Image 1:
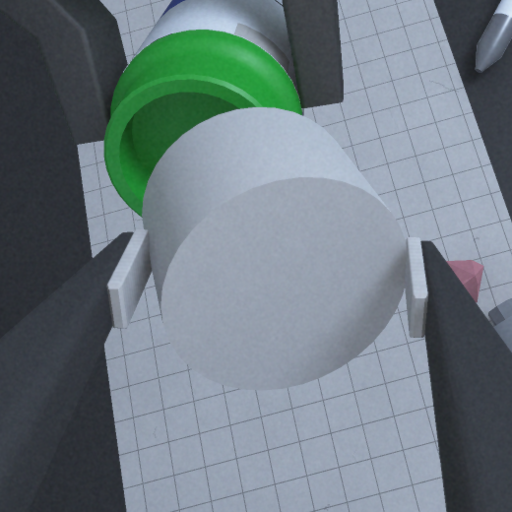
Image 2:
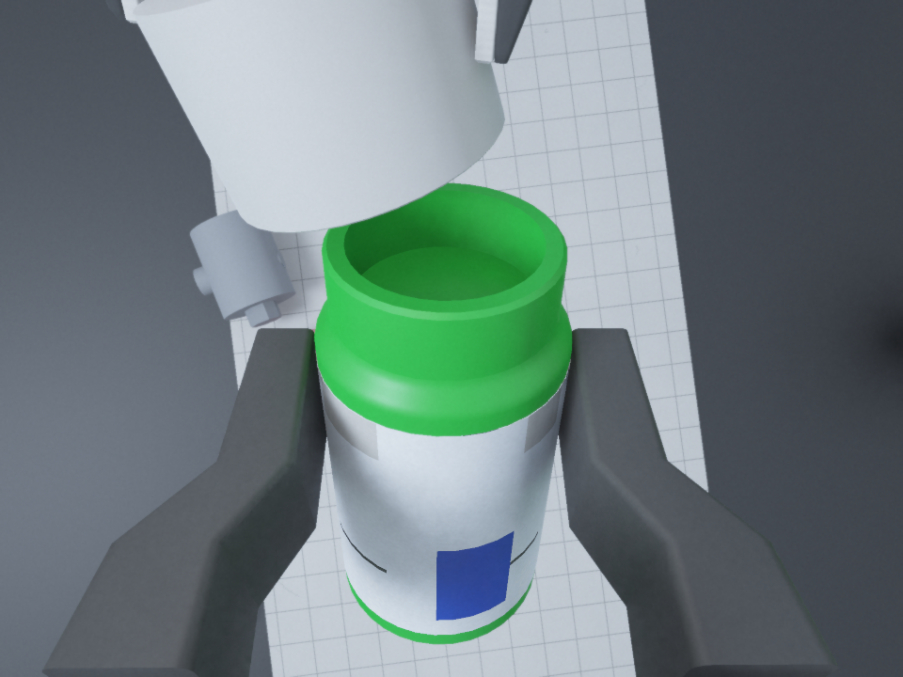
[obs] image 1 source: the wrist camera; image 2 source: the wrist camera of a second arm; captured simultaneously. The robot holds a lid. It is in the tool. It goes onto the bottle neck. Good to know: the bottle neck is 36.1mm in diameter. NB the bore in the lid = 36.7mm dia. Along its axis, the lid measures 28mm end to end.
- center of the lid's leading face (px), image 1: (251, 206)
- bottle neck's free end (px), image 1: (194, 161)
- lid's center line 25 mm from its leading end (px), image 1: (286, 280)
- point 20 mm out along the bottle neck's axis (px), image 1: (176, 214)
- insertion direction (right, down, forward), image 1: [-0.01, -0.48, 0.88]
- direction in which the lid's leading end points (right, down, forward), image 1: [-0.31, -0.45, 0.84]
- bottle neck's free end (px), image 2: (445, 239)
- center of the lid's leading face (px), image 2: (369, 156)
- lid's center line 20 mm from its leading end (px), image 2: (314, 15)
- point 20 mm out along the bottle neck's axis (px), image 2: (447, 107)
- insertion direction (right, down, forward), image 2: [-0.02, 0.76, 0.65]
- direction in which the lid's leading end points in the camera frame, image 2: [0.29, 0.76, 0.58]
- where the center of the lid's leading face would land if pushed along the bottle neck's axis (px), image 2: (373, 217)
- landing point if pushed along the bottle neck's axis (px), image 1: (255, 180)
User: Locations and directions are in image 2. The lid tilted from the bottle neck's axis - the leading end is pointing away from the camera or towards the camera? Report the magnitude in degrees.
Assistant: towards, 4°
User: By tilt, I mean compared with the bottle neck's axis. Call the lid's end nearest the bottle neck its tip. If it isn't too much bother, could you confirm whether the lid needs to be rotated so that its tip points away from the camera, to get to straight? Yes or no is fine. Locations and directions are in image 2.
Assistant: Yes
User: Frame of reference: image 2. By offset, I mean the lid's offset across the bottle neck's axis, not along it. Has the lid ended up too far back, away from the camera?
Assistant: Yes
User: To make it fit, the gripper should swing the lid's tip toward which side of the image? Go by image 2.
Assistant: Left
